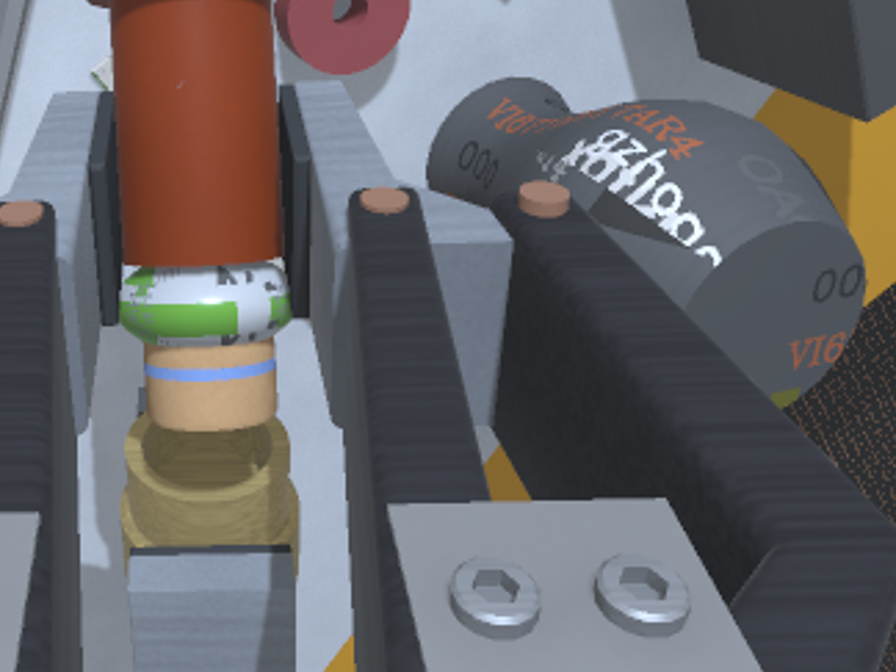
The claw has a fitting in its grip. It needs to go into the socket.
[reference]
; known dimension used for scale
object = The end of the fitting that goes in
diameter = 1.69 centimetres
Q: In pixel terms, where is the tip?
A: (212, 416)

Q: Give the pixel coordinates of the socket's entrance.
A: (206, 443)

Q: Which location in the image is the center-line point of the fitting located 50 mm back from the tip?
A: (191, 29)

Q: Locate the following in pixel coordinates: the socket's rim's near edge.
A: (208, 489)

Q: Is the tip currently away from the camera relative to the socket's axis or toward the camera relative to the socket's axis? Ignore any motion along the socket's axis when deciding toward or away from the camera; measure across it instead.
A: toward

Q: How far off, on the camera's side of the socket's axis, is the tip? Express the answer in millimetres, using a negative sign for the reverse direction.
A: 12

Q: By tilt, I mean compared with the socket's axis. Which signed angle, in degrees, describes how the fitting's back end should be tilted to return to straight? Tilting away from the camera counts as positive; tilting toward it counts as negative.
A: -26°

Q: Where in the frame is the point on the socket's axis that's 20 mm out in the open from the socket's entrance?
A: (202, 328)

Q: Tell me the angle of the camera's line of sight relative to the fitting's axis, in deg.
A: 77°

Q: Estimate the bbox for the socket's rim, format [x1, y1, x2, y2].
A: [141, 402, 272, 489]

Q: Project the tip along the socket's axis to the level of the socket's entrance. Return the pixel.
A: (215, 500)

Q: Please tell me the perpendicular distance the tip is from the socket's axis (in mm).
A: 12 mm
